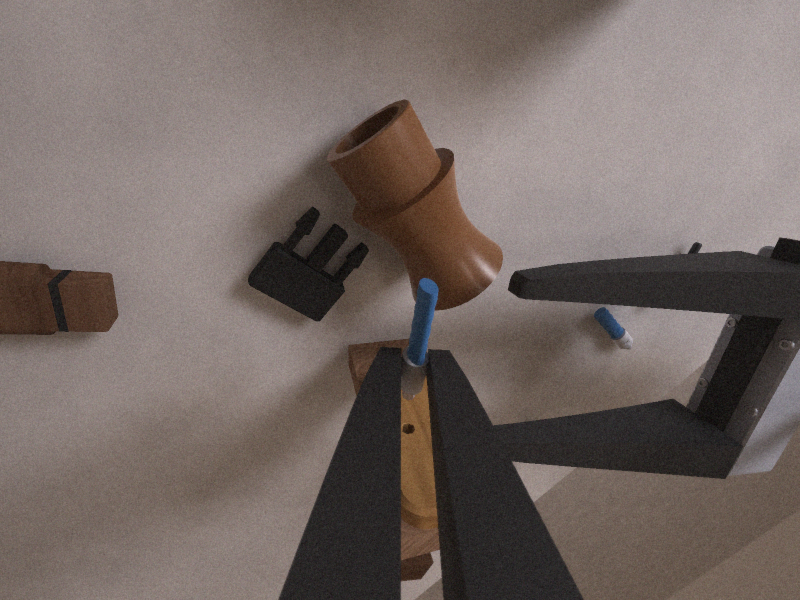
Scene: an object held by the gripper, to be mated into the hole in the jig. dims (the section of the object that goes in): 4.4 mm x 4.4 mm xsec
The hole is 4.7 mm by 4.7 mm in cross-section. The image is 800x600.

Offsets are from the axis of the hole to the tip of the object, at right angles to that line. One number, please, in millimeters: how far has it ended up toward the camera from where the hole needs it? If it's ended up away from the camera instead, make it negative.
-4 mm
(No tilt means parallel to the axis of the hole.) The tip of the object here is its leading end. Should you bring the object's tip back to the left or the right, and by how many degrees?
The right, 3°
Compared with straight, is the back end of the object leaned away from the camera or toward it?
Toward the camera
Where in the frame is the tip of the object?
(408, 395)
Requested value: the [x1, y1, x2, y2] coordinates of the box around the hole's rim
[401, 423, 414, 433]
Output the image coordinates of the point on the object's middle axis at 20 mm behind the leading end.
(415, 356)
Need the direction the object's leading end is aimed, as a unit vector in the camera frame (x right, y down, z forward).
[-0.11, 0.80, 0.58]
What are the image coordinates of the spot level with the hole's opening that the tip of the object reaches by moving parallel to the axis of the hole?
(405, 419)
